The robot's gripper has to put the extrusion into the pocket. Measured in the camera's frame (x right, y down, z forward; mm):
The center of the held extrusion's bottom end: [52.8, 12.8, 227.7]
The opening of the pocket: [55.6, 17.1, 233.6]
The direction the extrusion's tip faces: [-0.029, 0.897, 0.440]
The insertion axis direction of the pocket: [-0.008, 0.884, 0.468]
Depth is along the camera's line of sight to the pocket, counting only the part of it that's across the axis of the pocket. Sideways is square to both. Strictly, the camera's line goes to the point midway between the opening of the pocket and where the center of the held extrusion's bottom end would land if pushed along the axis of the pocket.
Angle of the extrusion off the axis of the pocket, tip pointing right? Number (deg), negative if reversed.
-0.7
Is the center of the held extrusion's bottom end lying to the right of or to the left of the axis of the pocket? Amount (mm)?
2 mm left
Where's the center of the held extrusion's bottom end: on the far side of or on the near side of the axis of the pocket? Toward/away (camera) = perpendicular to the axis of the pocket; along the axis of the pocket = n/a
near side
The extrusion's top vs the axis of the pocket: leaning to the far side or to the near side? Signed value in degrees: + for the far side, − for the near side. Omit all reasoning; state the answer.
2.0
